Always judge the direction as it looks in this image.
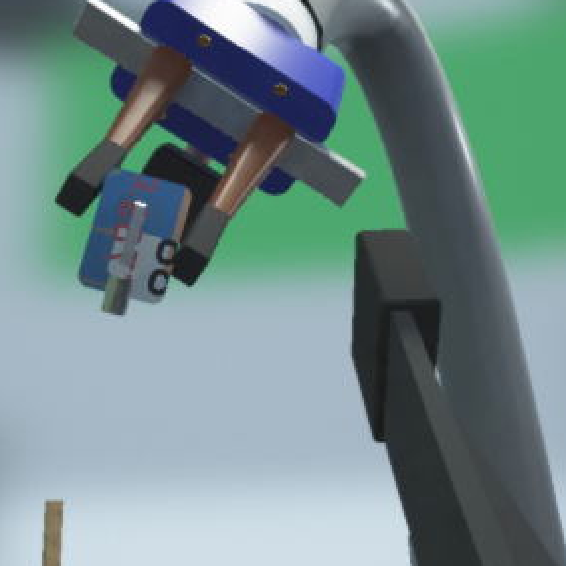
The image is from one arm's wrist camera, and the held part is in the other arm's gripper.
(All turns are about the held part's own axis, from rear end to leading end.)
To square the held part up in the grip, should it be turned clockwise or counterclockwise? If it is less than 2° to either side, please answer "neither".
Clockwise

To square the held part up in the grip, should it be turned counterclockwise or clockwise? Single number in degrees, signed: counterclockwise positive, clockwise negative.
-17
